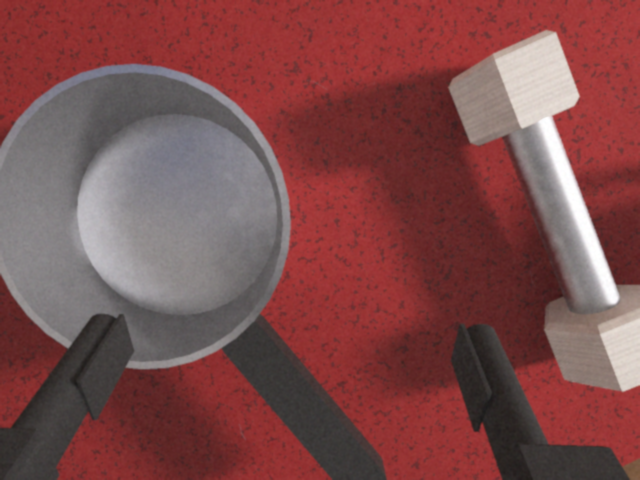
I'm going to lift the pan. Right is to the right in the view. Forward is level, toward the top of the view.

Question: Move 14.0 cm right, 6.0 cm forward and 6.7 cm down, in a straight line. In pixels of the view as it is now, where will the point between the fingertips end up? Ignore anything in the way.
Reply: [604, 164]

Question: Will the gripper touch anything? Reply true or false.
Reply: false

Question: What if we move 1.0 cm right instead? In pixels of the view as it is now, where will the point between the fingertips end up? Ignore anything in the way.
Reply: [323, 337]

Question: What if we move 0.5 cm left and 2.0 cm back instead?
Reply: [276, 396]

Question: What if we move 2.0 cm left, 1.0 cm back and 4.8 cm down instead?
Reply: [255, 323]

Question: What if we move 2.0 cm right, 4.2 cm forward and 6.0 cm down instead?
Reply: [346, 205]

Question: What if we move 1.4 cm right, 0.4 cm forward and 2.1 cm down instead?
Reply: [332, 307]

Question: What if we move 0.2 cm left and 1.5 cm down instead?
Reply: [289, 323]

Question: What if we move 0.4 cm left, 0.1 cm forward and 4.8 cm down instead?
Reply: [291, 298]

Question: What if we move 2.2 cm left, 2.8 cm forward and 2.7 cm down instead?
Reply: [238, 243]
